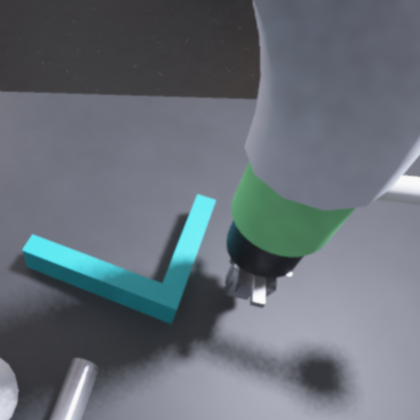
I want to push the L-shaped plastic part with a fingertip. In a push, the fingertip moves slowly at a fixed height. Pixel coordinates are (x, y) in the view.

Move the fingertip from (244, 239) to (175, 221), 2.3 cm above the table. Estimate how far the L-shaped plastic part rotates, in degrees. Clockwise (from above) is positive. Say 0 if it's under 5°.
-19
